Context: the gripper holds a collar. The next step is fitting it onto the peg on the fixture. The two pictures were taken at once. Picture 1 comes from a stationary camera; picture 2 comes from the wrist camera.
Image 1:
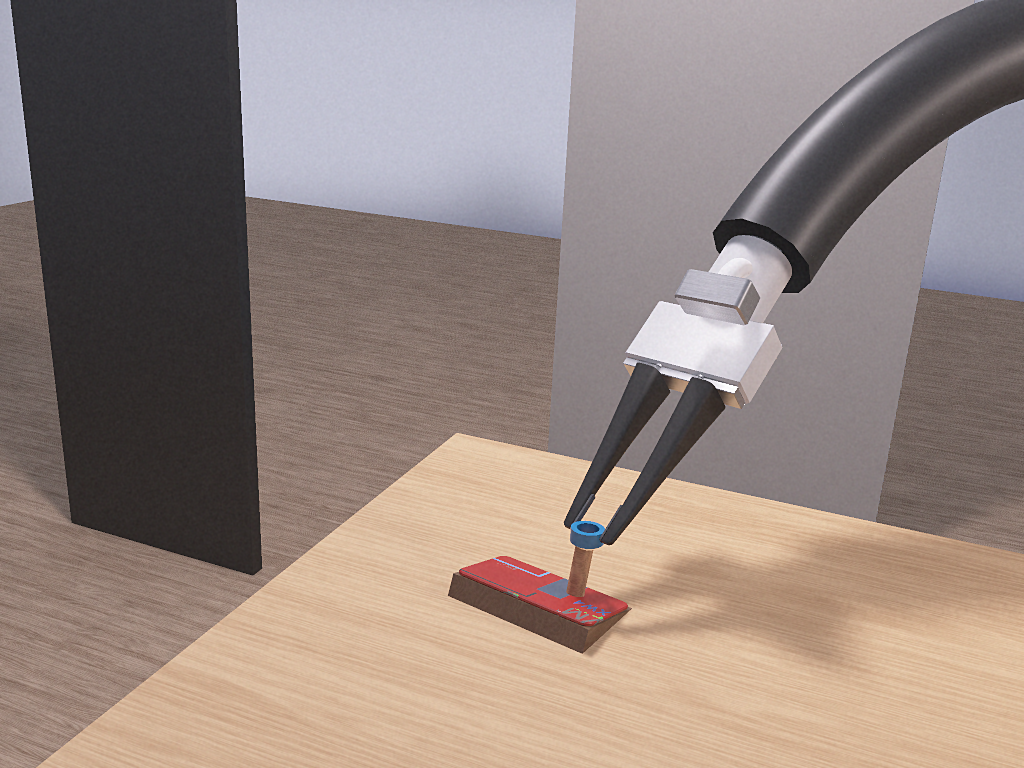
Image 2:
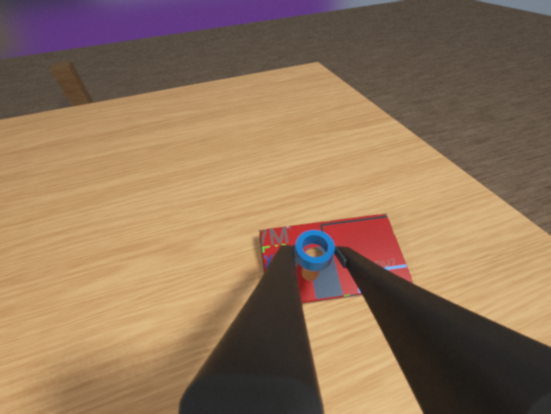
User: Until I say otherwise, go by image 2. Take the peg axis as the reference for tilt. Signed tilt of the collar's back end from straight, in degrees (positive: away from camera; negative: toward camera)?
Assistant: +10°
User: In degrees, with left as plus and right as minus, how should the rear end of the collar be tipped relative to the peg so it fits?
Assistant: -4°
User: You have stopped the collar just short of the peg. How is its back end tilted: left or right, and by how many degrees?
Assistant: Left, 4°
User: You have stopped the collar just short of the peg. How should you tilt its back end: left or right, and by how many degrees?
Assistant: Right, 4°
